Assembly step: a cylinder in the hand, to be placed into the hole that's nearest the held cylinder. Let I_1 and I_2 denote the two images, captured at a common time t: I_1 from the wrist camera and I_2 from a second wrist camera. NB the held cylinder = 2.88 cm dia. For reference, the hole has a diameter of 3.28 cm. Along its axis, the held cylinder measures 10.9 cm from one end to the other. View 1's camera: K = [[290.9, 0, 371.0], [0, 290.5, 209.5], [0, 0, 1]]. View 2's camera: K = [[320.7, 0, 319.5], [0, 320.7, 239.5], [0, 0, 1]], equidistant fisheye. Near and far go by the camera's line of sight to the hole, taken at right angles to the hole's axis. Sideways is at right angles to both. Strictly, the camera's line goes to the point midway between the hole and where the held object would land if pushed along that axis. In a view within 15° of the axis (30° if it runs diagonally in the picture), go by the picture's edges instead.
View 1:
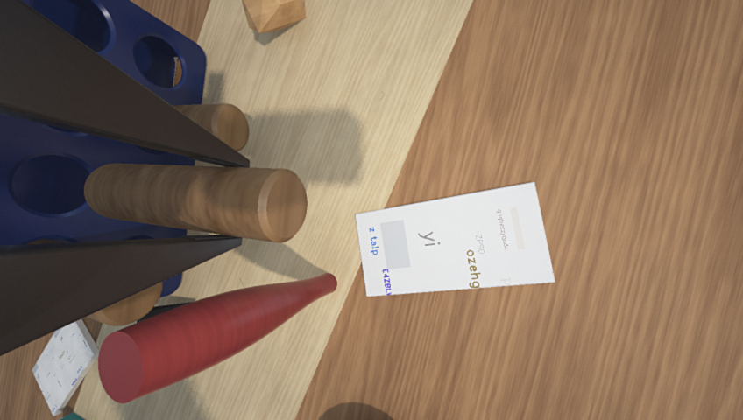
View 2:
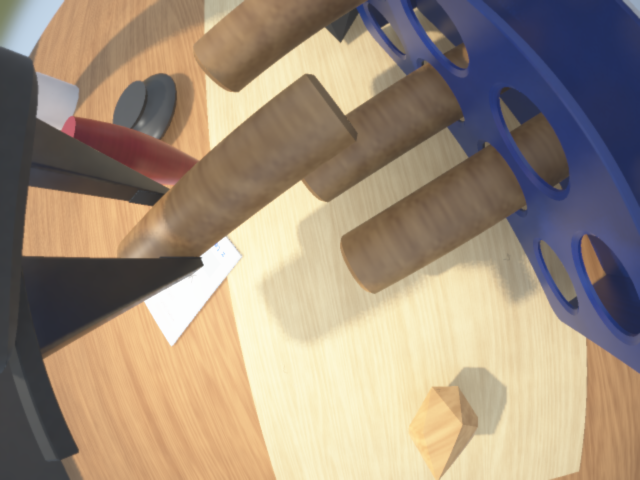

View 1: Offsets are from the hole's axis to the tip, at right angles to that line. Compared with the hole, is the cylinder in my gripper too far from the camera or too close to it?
It's too far from the camera.
